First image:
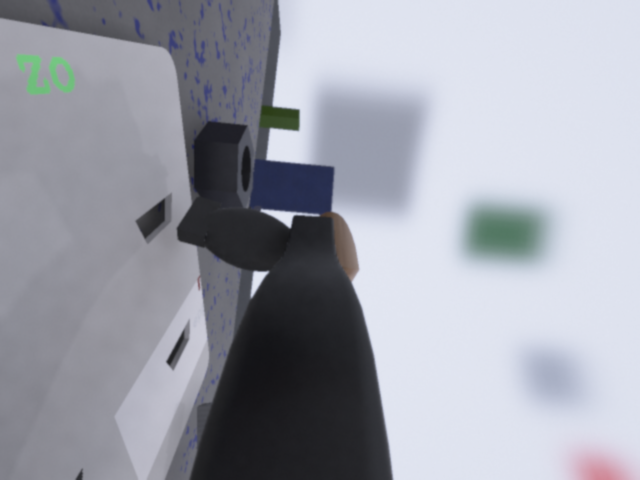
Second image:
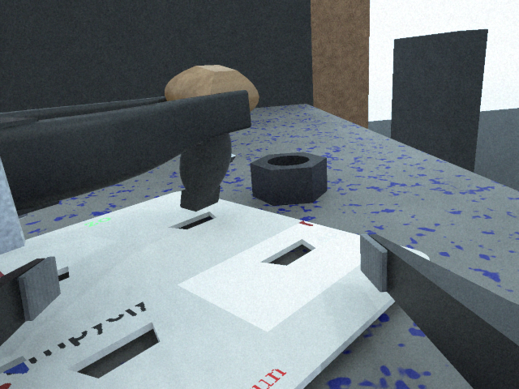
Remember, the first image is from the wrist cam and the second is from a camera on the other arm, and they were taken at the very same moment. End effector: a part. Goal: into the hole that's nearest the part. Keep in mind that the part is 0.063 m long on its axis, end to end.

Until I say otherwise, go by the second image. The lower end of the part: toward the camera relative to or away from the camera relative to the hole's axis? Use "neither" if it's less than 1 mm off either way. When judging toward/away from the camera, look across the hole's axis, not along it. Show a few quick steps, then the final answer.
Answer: The second image: tip at (201, 204), hole at (195, 221)
The first image: tip at (186, 219), hole at (157, 218)
Let g be the gap along the axis, d the offset away from the second image's camera, and s the offset to the right in the second image
s ≈ 3.7 mm
In the second image it looks 7.6 mm out along the axis: 0.94 g + 0.35 d = 7.6
In the first image it looks -0.7 mm across the axis (down is positive): -0.99 d + 0.17 s = -0.7
Solving: g = 7.6 mm, d = 1.3 mm
Answer: away
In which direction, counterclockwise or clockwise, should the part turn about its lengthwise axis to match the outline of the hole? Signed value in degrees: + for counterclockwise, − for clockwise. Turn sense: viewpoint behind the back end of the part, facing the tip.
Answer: -8
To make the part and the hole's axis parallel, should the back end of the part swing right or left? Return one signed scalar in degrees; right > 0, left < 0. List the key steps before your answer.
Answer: Tip at (201, 204)
50 mm back along its center line: (213, 100)
If it were straight, that would be at (188, 96)
The difference has a component of 23.7 px right
At about 2.35 px/mm, that's 23.7 / 2.35 = 10.1 mm
Its back end leans asin(10.1 / 50) = 12° that way, so its tip points left
Answer: -12
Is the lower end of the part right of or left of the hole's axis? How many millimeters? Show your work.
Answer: Tip at (201, 204), hole at (195, 221)
Gap along the axis ≈ 7.7 mm
Pushed straight in, it lands at (203, 219)
Its miss has a component of 7.9 px right
Scale that way ≈ 2.11 px/mm
Offset = 7.9 / 2.11 = 3.7 mm
Answer: right, 3.7 mm
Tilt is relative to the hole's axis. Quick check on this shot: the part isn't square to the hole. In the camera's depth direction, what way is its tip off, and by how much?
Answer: Away from the camera, 10°
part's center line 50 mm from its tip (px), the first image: (321, 257)
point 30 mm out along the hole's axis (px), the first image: (248, 226)
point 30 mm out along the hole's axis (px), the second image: (187, 159)
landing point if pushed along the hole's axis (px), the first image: (163, 217)
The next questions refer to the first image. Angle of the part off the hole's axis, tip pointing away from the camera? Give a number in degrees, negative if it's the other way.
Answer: -10
